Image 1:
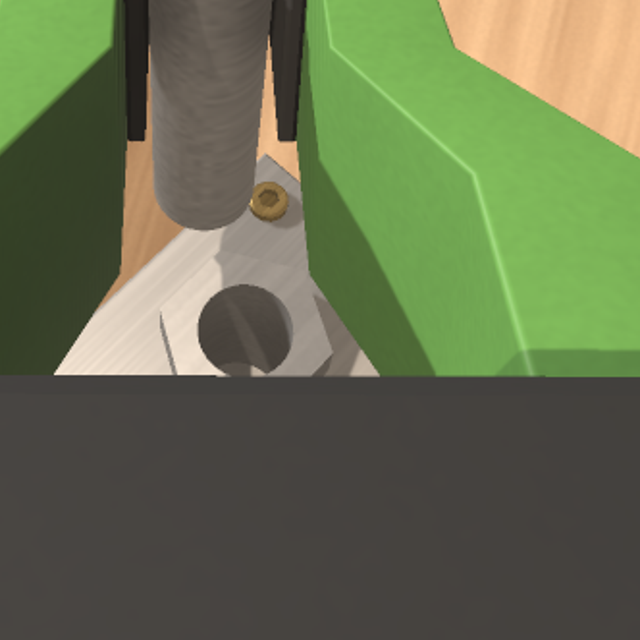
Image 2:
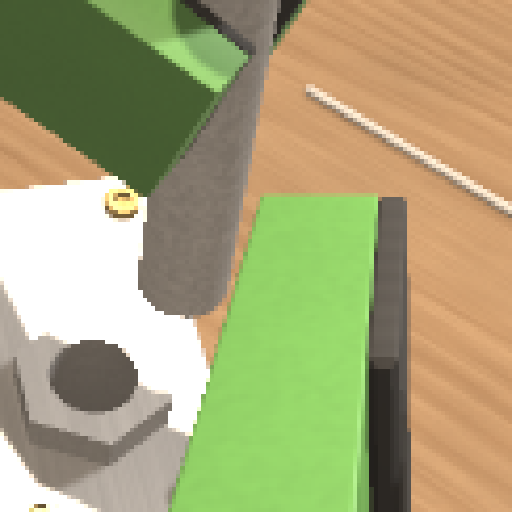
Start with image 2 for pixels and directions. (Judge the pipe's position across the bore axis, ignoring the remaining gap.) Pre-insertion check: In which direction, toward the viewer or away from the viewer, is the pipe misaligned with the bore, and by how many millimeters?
Away from the viewer, 1 mm
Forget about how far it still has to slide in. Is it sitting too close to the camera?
No
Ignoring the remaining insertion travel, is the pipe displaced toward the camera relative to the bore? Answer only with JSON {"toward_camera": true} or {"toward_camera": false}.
{"toward_camera": false}
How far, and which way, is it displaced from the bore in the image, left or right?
10 mm right
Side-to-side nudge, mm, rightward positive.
-10 mm
